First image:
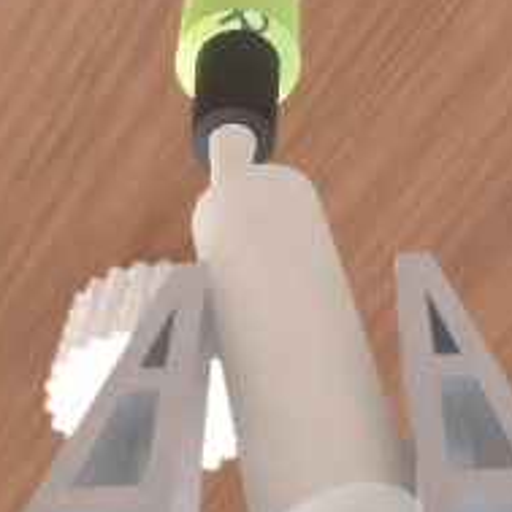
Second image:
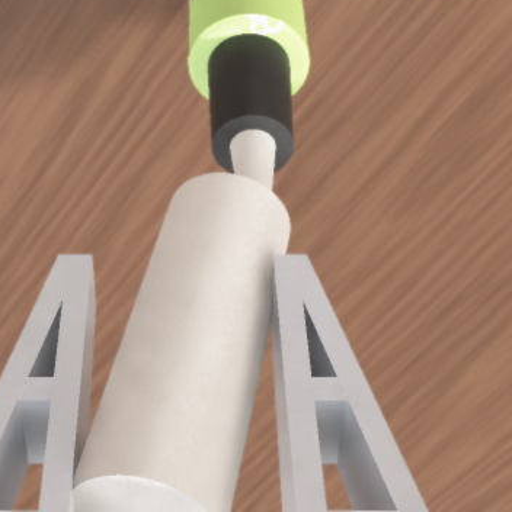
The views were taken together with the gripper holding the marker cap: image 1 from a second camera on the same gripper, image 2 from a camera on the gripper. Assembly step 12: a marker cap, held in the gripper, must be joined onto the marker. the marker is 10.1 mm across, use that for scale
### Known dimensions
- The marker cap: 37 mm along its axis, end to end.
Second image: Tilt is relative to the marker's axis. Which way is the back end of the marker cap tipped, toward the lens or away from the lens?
Toward the lens

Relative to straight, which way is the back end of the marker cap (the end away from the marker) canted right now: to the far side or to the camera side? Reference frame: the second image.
Camera side

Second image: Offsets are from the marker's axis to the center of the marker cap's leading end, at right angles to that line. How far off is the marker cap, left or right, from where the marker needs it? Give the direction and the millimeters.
2.7 mm left

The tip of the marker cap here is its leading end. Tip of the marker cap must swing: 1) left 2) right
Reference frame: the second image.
1
